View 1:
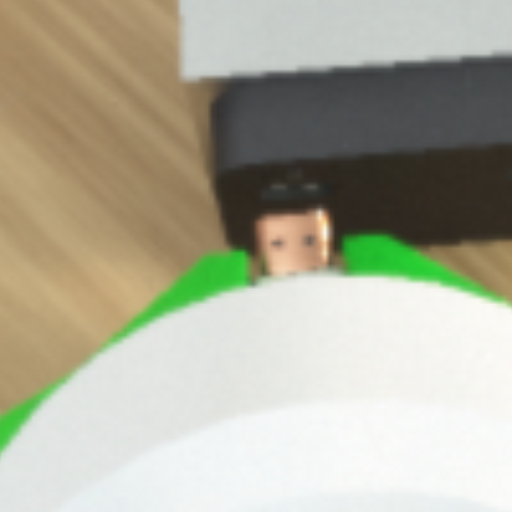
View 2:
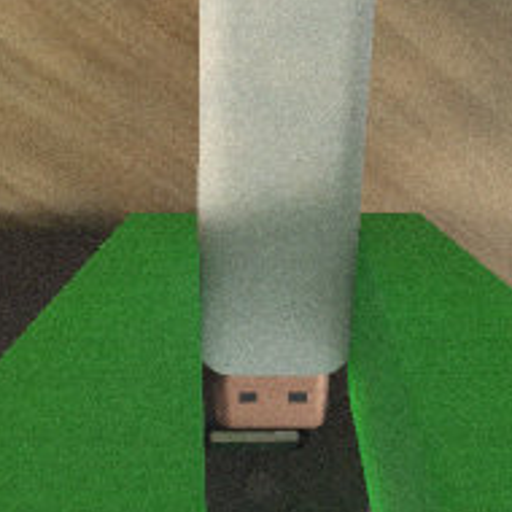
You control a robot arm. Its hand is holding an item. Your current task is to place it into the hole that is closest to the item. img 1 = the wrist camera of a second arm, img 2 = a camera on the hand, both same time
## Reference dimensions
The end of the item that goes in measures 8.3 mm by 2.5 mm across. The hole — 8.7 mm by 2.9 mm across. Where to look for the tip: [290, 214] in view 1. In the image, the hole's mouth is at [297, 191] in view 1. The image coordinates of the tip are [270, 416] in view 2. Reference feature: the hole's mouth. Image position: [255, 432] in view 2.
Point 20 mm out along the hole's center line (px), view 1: [304, 349]
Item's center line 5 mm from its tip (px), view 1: [295, 257]
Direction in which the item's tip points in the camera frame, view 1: [-0.12, -0.99, 0.12]
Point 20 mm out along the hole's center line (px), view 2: [283, 315]
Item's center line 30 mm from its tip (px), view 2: [283, 95]
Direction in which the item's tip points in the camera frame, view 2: [0.00, 0.85, 0.53]
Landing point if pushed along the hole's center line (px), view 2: [267, 431]
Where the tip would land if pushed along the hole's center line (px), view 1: [289, 192]

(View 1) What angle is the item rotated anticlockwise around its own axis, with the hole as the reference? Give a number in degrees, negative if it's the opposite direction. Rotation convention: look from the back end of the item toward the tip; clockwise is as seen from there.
-3

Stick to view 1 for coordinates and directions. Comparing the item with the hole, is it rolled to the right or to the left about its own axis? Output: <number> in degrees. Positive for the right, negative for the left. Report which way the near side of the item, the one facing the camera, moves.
3

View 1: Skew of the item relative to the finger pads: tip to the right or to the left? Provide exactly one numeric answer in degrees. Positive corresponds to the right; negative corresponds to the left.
0

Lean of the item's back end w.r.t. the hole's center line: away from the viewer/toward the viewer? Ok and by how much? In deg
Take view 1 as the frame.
Away, 20 degrees

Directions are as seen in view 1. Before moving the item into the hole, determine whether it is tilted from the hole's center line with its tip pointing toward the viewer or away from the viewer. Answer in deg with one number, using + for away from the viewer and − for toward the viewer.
-20

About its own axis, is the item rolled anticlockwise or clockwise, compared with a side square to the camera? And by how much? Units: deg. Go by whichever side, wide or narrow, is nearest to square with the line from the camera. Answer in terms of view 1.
Can't tell exactly from this view: probably between 5 degrees clockwise and 29 degrees anticlockwise. I'd look again from closer, or from another side.

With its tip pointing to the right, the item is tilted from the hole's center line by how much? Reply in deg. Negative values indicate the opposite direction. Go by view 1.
-4

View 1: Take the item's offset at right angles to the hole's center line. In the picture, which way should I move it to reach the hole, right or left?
right

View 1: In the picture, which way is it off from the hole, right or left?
left
